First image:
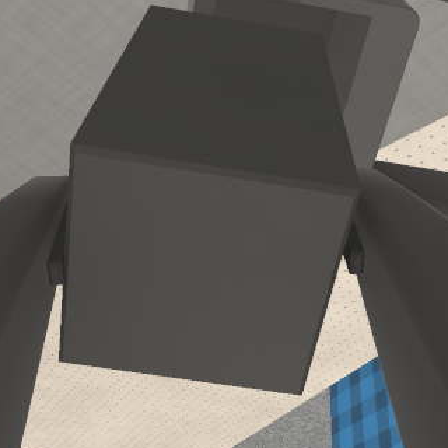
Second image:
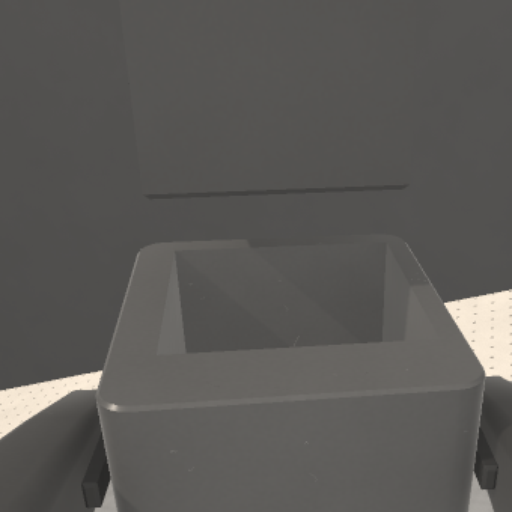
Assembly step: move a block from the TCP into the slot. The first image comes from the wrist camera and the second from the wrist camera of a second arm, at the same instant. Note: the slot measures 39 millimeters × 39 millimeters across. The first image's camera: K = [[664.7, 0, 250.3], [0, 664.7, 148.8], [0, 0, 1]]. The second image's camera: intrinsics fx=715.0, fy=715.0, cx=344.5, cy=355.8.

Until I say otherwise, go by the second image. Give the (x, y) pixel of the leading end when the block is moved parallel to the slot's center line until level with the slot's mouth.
[273, 256]
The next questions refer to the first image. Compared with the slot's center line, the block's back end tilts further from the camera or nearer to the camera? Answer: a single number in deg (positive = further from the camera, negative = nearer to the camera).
-2
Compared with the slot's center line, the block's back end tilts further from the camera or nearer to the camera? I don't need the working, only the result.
nearer
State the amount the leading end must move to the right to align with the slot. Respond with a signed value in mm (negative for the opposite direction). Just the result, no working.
14.3
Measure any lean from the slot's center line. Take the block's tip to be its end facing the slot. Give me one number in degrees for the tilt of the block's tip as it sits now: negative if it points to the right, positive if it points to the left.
-5°
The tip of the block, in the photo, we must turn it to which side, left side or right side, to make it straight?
left
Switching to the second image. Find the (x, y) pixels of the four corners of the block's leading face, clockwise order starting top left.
[163, 158], [356, 152], [403, 189], [149, 199]
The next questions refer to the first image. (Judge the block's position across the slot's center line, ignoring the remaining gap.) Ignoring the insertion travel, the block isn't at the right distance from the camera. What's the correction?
Move it farther from the camera.
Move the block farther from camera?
Yes
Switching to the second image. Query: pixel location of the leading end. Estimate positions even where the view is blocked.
[269, 172]
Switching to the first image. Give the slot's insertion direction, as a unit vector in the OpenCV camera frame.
[-0.07, -0.47, 0.88]
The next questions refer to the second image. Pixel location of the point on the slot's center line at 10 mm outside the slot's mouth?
[289, 229]
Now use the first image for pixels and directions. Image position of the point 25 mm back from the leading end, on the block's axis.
[217, 144]
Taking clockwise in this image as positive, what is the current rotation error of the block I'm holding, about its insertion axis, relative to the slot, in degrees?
-2°
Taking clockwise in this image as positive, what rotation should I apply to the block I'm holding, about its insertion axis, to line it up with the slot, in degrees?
+2°
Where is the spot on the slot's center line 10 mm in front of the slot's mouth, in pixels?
[283, 91]
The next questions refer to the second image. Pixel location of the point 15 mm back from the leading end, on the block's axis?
[265, 76]
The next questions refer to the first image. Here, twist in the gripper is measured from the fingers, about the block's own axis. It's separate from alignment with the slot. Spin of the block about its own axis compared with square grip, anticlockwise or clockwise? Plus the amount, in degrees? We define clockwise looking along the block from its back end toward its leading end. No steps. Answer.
9 degrees clockwise
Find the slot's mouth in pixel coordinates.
[279, 76]
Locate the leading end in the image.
[223, 97]
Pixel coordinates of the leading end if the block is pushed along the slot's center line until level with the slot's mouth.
[221, 73]
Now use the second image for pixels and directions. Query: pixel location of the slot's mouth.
[290, 289]
